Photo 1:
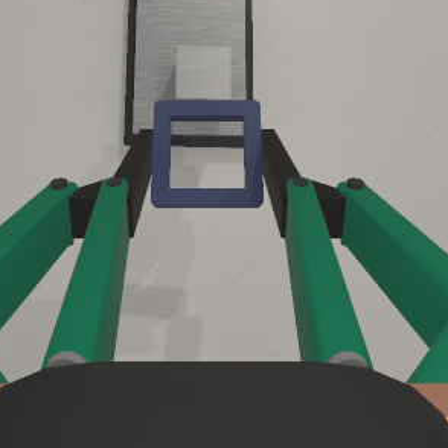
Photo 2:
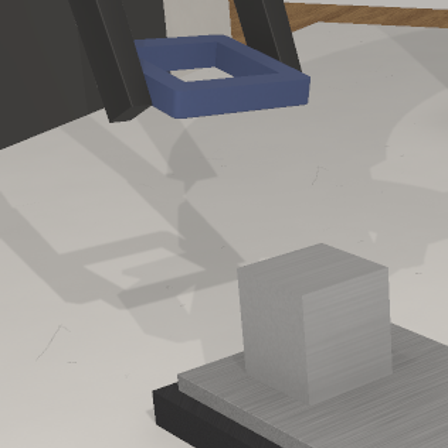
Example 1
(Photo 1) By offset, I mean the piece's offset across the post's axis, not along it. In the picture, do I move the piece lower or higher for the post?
Move it higher in the picture.
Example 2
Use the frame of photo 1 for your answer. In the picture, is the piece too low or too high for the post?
It's too low in the picture.
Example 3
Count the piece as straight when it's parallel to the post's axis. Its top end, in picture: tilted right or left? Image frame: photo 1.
left
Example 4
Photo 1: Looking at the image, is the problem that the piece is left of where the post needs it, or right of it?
It's left of it.
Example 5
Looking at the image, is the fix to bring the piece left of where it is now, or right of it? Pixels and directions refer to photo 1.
The fix is to bring it right.
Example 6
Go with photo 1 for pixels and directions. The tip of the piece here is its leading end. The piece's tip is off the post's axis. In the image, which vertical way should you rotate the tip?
Up
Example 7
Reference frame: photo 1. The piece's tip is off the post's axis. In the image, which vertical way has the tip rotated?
Down
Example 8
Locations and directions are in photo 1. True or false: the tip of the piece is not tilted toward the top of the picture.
True
